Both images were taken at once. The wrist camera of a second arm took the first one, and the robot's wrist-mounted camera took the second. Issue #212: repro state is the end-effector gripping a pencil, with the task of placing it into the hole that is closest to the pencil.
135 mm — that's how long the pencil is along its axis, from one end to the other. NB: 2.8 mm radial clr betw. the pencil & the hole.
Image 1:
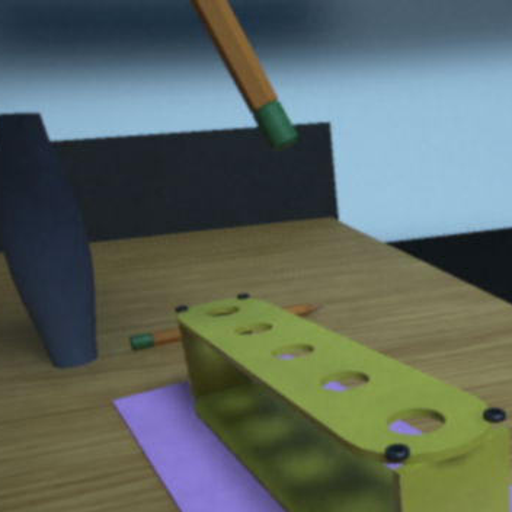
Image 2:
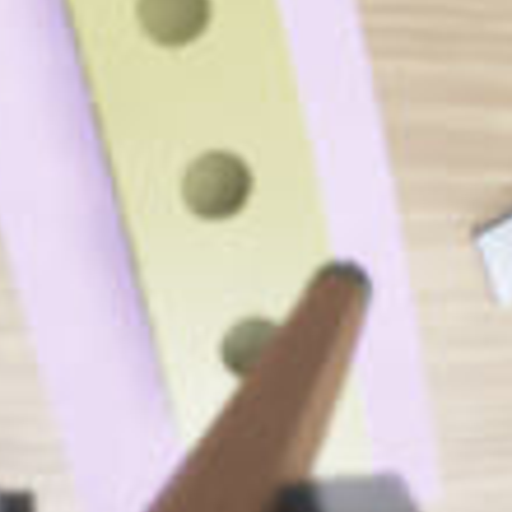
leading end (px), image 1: (285, 145)
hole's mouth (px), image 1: (292, 351)
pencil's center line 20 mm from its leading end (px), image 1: (254, 86)
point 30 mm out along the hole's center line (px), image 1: (282, 269)
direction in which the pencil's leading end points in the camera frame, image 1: [0.46, 0.84, 0.28]
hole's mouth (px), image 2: (216, 185)
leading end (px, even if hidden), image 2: (341, 289)
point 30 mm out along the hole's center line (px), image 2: (247, 223)
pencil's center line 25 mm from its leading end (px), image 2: (325, 323)
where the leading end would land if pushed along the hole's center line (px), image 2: (244, 183)
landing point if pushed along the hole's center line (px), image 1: (308, 348)
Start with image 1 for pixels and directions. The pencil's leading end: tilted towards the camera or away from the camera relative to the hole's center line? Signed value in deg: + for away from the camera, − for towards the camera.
-5
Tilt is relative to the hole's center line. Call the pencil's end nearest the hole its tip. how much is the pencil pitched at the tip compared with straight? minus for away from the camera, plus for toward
+5°
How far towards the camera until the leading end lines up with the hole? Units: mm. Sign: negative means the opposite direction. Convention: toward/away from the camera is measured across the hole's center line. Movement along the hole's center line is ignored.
1.3
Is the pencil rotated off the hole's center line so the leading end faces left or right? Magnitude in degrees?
23 degrees right
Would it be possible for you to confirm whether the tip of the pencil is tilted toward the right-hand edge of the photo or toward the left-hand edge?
It is tilted toward the right-hand edge.
